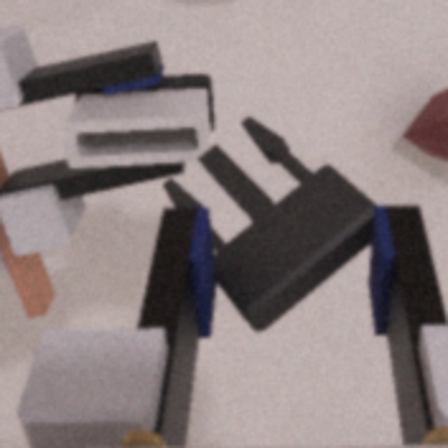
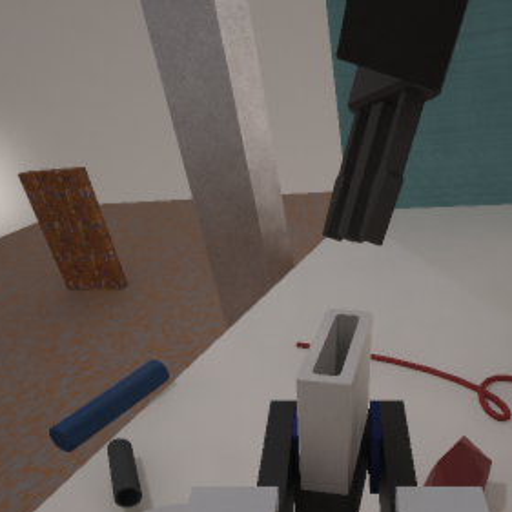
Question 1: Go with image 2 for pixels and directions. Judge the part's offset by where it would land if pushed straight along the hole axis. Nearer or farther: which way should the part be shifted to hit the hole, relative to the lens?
Nearer

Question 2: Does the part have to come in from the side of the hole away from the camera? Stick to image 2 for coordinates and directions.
Yes

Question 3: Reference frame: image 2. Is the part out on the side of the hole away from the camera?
Yes

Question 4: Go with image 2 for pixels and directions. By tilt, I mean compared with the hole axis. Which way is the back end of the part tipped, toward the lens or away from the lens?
Away from the lens

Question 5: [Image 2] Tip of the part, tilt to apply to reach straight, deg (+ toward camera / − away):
-22°

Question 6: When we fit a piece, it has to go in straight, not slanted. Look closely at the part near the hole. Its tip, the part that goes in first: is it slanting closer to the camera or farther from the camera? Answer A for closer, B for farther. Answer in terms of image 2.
A

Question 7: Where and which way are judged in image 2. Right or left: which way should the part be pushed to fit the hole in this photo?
It should be pushed to the left.

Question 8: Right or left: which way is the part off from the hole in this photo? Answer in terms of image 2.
It's off to the right.

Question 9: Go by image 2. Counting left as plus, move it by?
2.2 mm

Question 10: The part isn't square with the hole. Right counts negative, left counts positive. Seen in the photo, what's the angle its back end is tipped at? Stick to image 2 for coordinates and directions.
-16°
